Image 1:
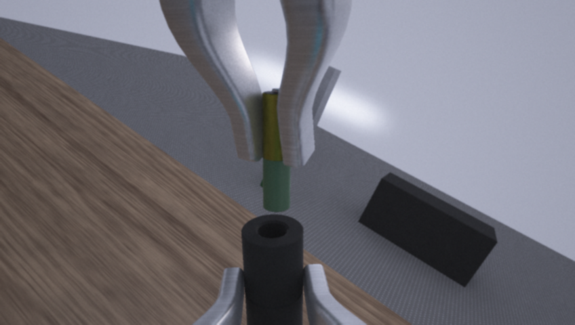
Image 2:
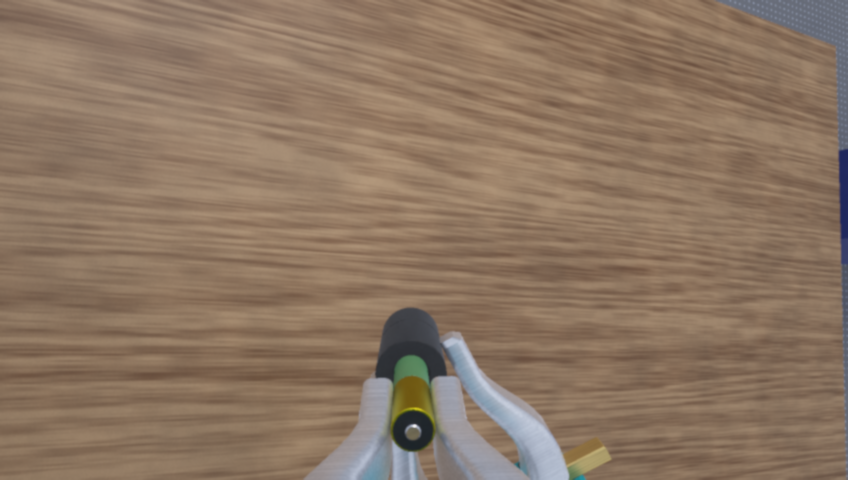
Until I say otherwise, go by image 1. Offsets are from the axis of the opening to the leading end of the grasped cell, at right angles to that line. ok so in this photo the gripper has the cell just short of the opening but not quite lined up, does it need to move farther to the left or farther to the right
farther to the left
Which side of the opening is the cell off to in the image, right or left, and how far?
Right, 1.8 mm
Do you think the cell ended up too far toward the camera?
No
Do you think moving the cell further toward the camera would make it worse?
No
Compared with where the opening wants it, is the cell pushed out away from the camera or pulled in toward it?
Pushed out
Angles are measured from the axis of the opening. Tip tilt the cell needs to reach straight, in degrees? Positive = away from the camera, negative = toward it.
+2°
